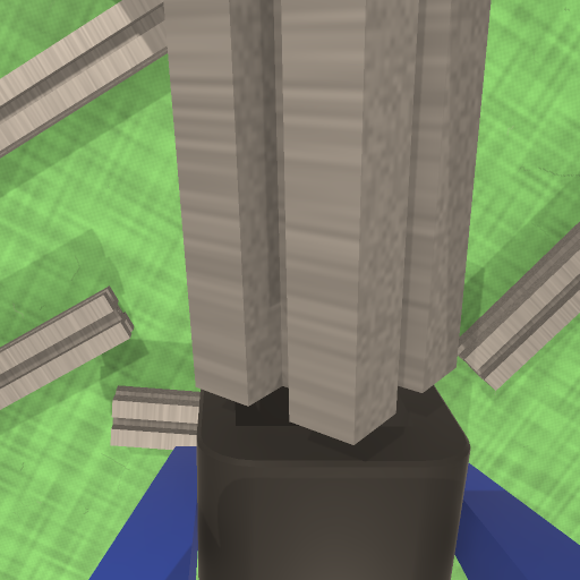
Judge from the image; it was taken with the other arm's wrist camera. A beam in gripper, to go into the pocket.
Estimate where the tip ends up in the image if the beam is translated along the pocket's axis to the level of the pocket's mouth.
[323, 433]

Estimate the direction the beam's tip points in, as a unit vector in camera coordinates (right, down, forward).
[0.05, 0.89, 0.46]

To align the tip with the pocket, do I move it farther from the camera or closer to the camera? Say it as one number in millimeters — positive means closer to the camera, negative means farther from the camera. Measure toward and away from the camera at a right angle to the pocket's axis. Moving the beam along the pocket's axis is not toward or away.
-11.8

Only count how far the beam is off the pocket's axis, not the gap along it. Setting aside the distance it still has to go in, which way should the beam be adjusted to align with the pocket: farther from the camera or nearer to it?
Farther

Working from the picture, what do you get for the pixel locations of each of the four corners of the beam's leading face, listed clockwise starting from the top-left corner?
[195, 387], [306, 327], [456, 367], [353, 445]

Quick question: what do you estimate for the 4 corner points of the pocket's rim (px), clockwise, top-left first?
[234, 360], [381, 360], [415, 426], [235, 426]

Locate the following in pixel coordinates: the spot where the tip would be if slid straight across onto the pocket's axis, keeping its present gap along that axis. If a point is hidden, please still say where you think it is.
[318, 339]

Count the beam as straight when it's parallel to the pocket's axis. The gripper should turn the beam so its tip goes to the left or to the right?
So the tip goes to the left.

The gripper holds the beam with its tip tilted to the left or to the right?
The tip is tilted to the right.

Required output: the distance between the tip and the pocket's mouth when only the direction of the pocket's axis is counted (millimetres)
6.7 mm

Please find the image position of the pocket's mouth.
[315, 390]

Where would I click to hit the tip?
[326, 377]

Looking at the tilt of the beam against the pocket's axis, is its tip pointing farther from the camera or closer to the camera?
farther

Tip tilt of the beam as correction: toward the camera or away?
As correction, the tip should be tilted 4° toward the camera.
